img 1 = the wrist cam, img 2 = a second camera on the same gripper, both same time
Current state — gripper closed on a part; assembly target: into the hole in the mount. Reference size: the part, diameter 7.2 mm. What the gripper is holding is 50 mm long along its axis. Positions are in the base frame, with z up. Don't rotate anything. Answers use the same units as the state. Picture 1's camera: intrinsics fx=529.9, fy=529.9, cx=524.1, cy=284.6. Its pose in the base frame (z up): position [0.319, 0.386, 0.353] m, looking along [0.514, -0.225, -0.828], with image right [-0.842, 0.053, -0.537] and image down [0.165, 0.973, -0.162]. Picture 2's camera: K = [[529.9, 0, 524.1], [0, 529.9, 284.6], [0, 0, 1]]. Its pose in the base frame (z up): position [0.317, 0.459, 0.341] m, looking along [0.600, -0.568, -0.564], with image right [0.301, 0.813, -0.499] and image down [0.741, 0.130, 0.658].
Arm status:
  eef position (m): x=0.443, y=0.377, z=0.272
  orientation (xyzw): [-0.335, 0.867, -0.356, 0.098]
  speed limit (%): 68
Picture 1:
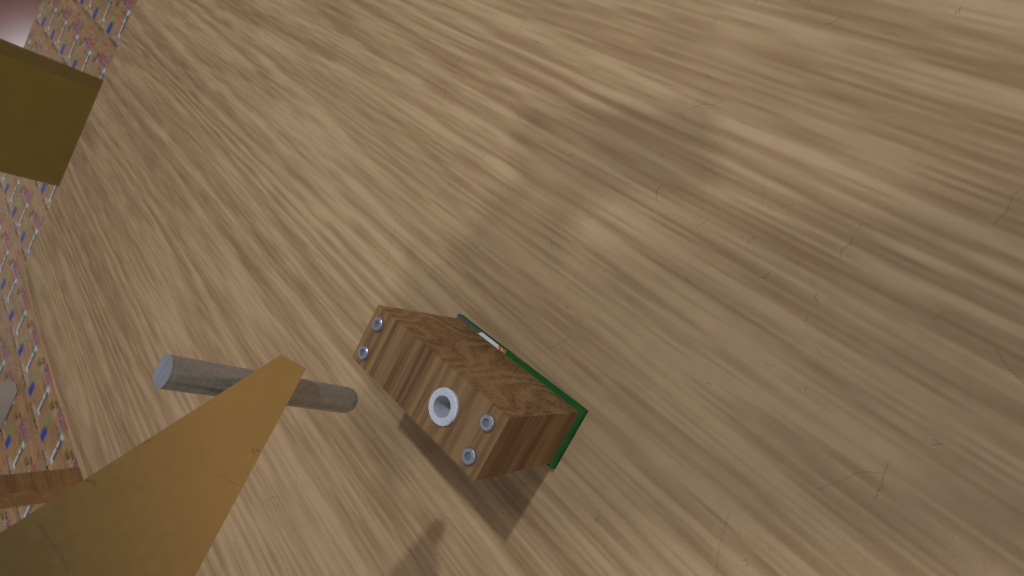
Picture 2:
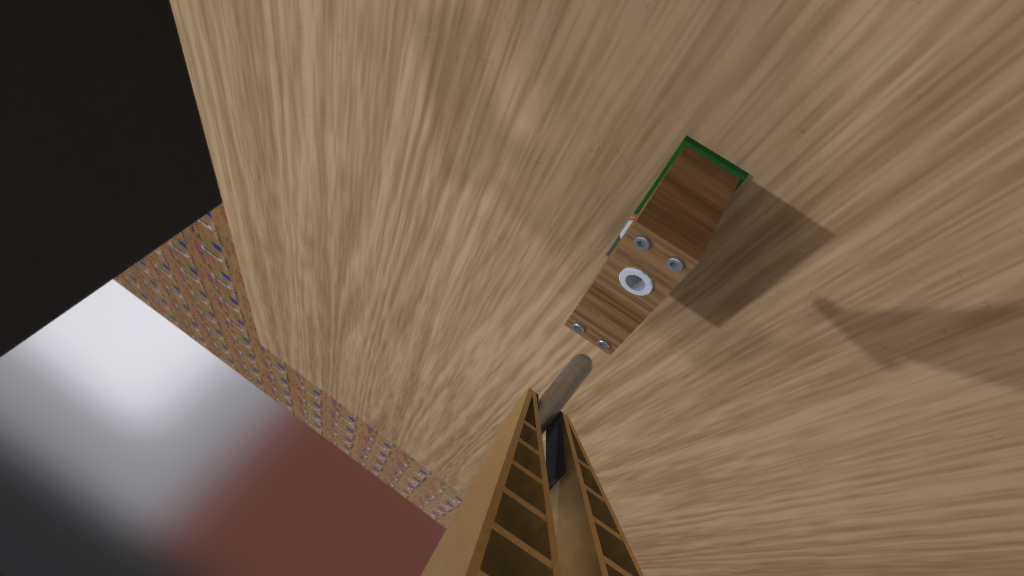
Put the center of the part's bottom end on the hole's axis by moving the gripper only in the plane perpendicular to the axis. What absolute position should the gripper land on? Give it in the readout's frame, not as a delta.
x=0.441, y=0.379, z=0.272
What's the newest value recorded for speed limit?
68%
